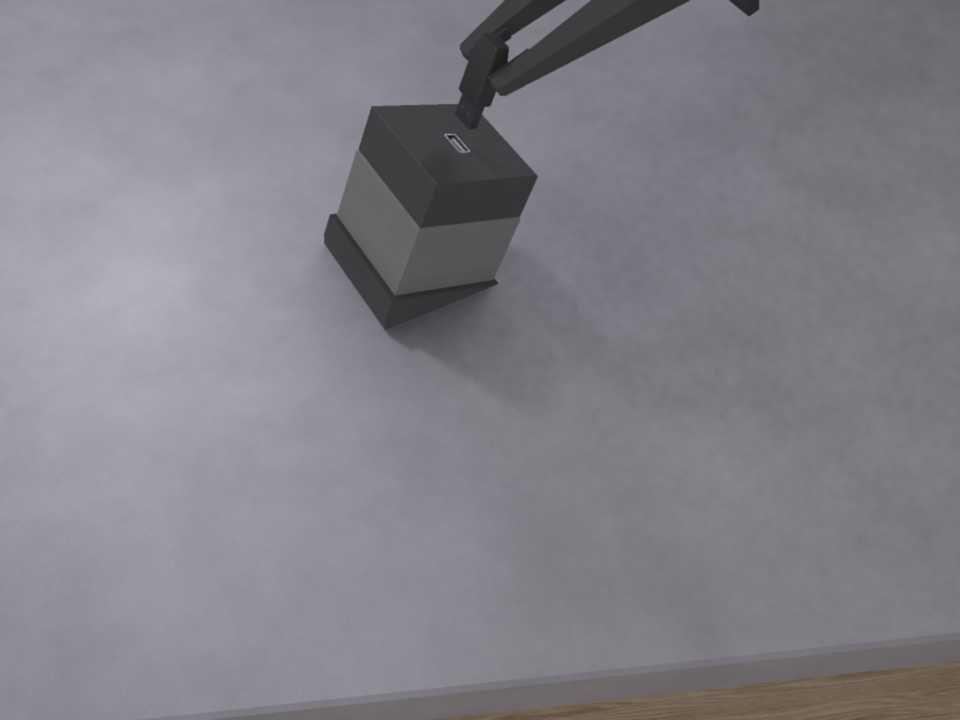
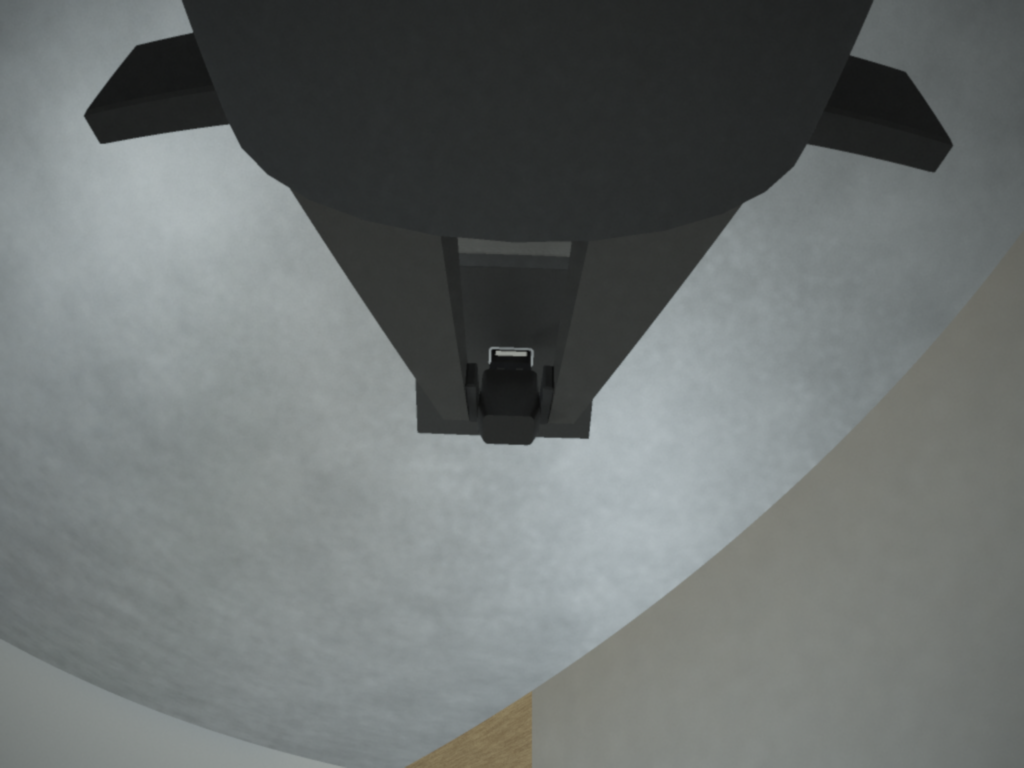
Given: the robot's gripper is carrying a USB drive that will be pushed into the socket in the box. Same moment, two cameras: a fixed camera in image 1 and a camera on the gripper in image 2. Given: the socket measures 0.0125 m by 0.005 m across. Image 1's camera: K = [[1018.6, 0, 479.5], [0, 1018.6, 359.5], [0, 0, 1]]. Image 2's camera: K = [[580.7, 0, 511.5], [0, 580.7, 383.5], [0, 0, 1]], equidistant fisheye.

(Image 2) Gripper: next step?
It's lined up and straight, so guide it straight in.
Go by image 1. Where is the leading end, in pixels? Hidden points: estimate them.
(465, 121)
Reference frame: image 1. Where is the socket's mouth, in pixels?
(457, 143)
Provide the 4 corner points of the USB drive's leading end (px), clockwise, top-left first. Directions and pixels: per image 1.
(454, 113), (462, 113), (476, 129), (468, 129)
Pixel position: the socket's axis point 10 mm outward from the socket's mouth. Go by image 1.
(464, 124)
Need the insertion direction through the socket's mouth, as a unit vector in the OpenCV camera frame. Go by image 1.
[-0.33, 0.70, 0.64]
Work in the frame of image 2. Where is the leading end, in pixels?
(510, 369)
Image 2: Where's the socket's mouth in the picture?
(511, 357)
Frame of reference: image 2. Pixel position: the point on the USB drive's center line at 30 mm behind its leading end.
(508, 413)
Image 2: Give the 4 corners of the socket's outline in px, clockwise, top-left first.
(491, 348), (531, 350), (530, 365), (490, 364)
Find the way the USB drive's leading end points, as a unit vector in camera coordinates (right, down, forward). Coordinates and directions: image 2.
[0.01, -0.38, 0.93]
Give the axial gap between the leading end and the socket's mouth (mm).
11.2 mm
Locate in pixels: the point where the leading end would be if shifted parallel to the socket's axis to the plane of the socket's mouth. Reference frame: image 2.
(510, 356)
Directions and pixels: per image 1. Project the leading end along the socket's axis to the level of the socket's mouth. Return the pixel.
(457, 143)
